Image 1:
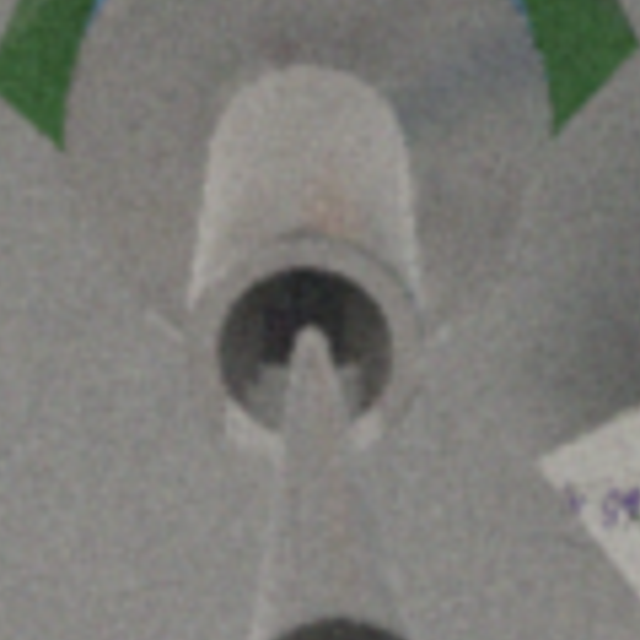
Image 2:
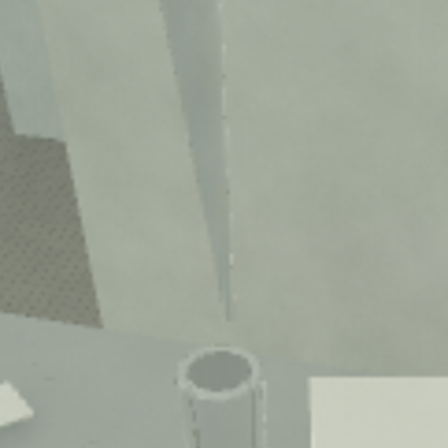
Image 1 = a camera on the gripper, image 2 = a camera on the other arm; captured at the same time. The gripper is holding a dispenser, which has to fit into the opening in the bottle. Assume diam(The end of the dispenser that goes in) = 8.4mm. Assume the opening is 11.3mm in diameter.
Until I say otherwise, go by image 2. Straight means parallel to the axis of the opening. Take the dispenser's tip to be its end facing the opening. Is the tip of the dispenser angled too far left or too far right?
Too far right

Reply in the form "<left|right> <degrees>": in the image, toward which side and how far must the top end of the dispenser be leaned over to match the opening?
right 2

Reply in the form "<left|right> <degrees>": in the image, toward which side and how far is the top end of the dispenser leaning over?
left 2

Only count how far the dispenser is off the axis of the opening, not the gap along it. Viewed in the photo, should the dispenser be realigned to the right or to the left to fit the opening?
Left

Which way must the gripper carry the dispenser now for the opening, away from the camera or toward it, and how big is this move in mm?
Away from the camera, 3.6 mm.

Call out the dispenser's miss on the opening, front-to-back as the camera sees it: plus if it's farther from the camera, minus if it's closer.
-3.6 mm
